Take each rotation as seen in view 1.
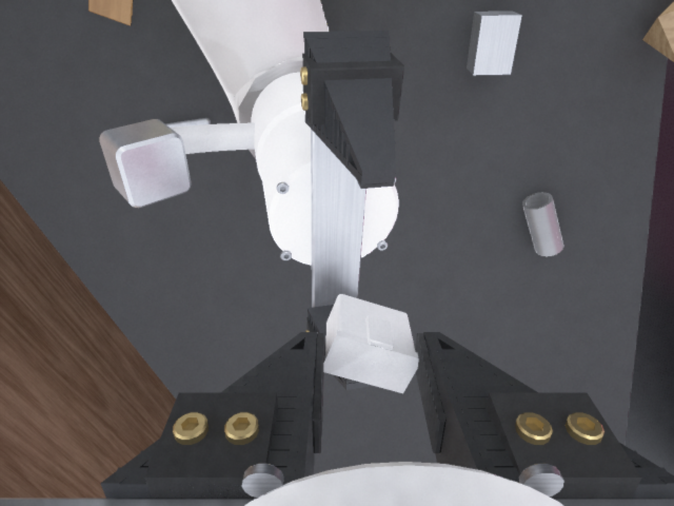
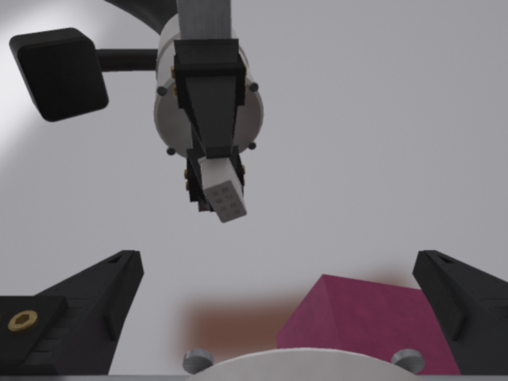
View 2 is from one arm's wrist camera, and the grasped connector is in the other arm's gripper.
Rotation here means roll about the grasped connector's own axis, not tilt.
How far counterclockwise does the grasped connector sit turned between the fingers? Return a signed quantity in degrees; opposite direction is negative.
-19
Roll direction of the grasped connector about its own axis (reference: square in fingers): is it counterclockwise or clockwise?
Clockwise
